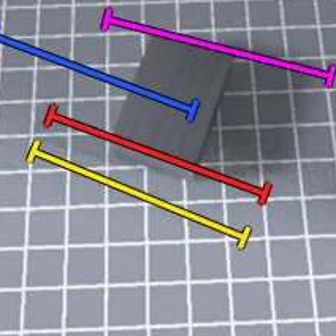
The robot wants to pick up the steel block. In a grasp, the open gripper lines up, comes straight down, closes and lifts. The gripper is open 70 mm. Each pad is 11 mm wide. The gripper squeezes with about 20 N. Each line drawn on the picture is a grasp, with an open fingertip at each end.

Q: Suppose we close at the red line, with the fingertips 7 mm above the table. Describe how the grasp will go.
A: It's held firmly, and lifts cleanly.
